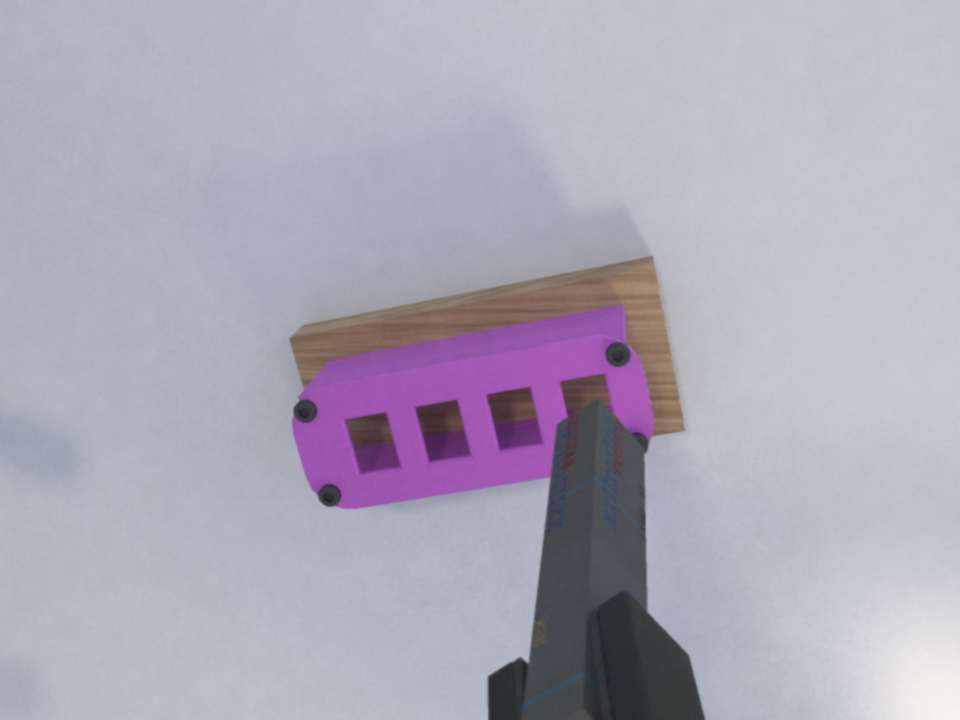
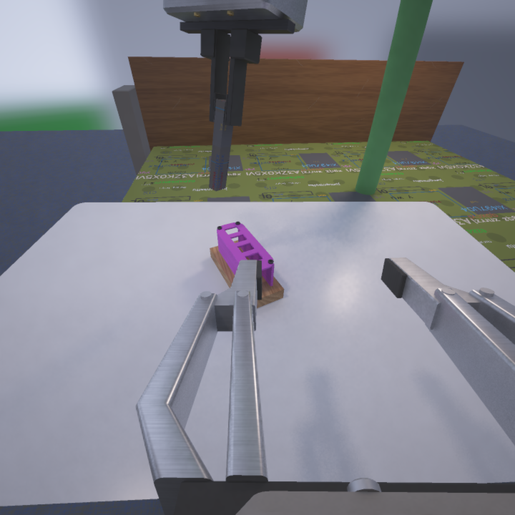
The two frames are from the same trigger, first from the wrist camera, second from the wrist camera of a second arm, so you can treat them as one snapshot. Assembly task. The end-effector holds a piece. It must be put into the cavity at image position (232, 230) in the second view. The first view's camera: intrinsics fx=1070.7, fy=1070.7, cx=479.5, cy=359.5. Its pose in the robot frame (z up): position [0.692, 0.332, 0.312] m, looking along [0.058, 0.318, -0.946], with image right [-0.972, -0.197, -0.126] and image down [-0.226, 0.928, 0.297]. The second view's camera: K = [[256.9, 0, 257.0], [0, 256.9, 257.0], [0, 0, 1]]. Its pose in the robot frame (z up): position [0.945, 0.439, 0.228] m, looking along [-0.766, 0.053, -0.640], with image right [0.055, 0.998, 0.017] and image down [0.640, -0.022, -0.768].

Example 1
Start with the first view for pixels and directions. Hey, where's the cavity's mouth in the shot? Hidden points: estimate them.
[587, 407]

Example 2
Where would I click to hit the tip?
[600, 436]

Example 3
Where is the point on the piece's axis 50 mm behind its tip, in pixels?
[592, 596]

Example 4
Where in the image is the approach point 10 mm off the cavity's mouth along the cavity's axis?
[586, 420]

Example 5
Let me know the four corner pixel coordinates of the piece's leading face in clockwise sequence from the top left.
[556, 423], [598, 396], [644, 448], [602, 474]

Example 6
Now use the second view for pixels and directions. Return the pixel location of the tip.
[217, 188]

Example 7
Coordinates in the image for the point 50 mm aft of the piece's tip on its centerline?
[222, 140]

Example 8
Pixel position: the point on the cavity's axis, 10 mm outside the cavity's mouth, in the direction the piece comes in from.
[232, 223]

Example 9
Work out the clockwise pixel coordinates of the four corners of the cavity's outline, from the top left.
[224, 229], [236, 226], [240, 230], [228, 234]

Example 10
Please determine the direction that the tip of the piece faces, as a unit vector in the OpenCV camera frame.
[-0.19, 0.78, 0.59]

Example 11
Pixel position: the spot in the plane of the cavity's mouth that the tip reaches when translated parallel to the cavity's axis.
[220, 229]

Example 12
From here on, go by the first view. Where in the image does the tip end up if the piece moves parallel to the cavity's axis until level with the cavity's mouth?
[604, 357]

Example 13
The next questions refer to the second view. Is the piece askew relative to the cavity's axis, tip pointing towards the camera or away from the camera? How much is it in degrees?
Towards, 1 deg

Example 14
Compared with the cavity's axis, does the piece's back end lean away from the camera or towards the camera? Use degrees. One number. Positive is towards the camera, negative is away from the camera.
-1

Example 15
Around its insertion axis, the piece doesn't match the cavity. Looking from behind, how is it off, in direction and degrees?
Counter-clockwise by 26°

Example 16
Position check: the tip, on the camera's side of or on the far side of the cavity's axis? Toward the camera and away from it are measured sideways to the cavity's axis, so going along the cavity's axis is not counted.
Far side

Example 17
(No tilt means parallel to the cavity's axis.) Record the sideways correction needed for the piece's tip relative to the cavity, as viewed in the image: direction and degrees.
Right, 10°

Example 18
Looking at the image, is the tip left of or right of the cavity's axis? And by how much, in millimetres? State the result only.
Left, 14 mm

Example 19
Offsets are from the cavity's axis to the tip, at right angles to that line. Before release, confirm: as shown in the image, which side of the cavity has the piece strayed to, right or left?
Left

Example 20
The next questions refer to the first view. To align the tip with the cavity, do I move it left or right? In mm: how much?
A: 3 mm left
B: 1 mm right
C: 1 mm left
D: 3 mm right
A

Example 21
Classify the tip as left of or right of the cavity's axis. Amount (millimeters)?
Right, 3 mm
